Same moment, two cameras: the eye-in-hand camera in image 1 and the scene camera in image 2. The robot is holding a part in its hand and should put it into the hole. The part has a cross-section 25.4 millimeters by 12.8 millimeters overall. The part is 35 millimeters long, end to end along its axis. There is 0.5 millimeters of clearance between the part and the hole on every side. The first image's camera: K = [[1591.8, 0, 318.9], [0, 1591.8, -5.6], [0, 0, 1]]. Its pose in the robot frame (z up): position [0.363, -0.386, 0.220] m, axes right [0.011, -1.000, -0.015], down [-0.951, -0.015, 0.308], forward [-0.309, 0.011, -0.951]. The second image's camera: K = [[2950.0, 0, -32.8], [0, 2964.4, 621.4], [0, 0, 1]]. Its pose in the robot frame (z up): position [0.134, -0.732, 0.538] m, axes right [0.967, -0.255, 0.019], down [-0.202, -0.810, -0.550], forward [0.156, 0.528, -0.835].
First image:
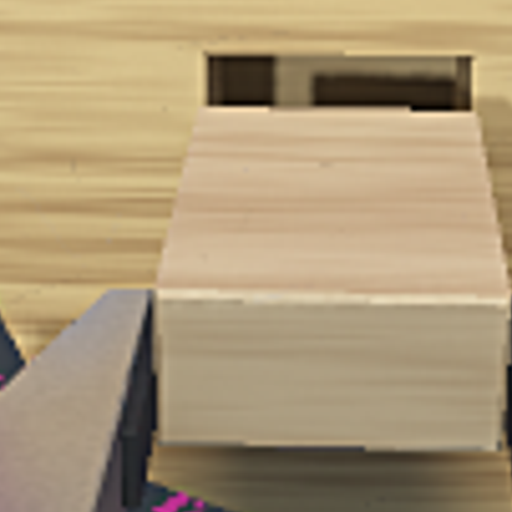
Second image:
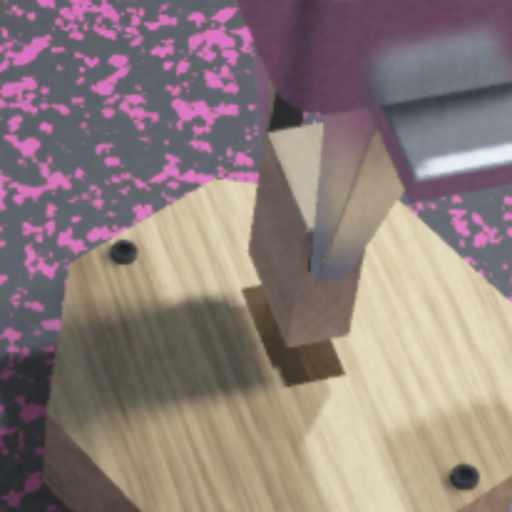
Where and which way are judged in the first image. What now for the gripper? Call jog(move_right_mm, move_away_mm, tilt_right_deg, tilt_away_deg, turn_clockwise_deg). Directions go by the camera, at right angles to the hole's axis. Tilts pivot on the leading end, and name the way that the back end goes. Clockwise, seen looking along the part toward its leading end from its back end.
jog(0.0, -0.3, 0, 0, 0)
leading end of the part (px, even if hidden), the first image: x=336, y=171
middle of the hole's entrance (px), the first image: x=337, y=119
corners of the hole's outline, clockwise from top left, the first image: x=203, y=52, x=472, y=56, x=467, y=185, x=205, y=181
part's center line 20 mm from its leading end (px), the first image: x=333, y=274
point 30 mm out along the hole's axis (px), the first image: x=335, y=260
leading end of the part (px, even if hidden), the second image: x=297, y=294
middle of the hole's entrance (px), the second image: x=292, y=331
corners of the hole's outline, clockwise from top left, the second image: x=240, y=288, x=304, y=276, x=346, y=375, x=280, y=388
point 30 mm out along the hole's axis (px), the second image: x=309, y=233
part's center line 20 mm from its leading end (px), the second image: x=308, y=227
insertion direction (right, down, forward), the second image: [-0.02, 0.55, 0.83]
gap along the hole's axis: 11.6 mm
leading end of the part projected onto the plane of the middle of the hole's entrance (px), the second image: x=291, y=331
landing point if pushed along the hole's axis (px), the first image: x=337, y=123
